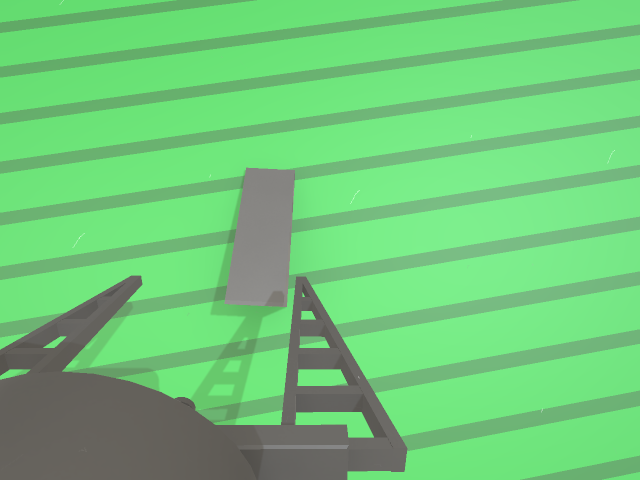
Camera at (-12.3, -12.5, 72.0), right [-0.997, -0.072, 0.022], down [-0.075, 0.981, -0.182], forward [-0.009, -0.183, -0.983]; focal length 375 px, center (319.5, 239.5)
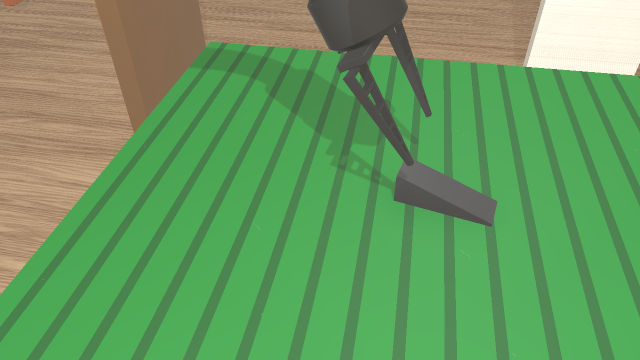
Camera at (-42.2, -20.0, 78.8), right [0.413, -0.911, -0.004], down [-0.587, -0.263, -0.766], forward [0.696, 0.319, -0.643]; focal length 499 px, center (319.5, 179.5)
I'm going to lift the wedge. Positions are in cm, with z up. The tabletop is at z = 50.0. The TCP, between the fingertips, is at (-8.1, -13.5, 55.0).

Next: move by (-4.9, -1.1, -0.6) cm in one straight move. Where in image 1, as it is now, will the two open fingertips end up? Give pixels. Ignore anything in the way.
(255, 265) and (401, 266)

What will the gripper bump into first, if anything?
Nothing

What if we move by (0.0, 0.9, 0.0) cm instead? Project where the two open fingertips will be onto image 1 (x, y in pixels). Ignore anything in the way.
(138, 300) and (294, 301)

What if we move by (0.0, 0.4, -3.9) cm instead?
(172, 291) and (298, 292)

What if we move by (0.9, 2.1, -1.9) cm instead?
(132, 325) and (274, 325)
